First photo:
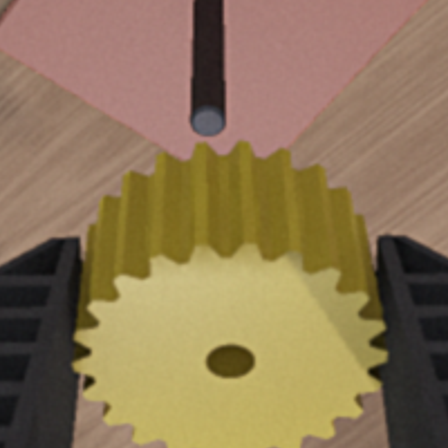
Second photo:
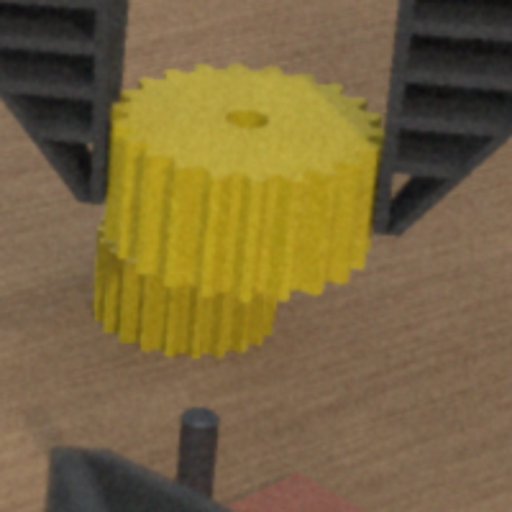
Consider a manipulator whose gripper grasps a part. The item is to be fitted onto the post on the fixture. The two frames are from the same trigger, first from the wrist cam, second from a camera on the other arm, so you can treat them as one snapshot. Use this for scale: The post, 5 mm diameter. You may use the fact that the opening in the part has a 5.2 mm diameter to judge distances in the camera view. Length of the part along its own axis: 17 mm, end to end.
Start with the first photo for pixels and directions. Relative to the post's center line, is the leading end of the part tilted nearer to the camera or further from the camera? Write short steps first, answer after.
If it were straight, the part would be seen about 40° from end-on
It's seen about 42° from end-on
Its tail end leans 42 - 40 = 2° further from the camera, so its leading end points nearer to the camera
=> nearer
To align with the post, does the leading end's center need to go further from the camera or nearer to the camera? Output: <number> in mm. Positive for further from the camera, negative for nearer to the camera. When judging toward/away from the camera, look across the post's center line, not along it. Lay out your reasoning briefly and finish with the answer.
The first photo: leading end at [227, 253], post at [208, 123]
The second photo: leading end at [234, 234], post at [200, 414]
Let g be the gap along the axis, d the offset away from the first photo's camera, and s the offset to the right in the first photo
s ≈ 2.3 mm
In the first photo it looks 15.0 mm out along the axis: 0.55 g + 0.84 d - 0.01 s = 15.0
In the second photo it looks 23.3 mm out along the axis: 0.86 g - 0.52 d - 0.03 s = 23.3
Solving: g = 27.2 mm, d = 0.1 mm
=> -0.1
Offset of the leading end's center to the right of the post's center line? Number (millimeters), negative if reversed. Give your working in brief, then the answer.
Leading end at [227, 253], post at [208, 123]
Gap along the axis ≈ 27.3 mm
Pushed straight on, it lands at [224, 123]
Its miss has a component of 16.7 px to the right
Scale that way ≈ 7.37 px/mm
Offset = 16.7 / 7.37 = 2.3 mm
=> +2.3
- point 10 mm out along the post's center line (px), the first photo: [207, 166]
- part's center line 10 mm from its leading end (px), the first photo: [229, 316]
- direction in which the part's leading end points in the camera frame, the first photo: [0.00, -0.56, 0.83]
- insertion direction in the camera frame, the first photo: [0.01, -0.52, 0.85]
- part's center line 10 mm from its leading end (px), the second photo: [241, 165]
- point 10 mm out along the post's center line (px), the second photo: [206, 349]
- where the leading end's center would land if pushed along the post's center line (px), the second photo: [218, 417]
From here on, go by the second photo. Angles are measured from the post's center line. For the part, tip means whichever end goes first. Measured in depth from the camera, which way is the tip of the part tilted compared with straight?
Away from the camera
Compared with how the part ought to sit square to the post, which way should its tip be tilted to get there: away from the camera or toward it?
Toward it
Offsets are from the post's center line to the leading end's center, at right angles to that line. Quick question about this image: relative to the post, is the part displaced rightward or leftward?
It's displaced rightward.
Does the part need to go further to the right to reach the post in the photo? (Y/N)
N
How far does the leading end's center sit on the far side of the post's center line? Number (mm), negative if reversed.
-0.2
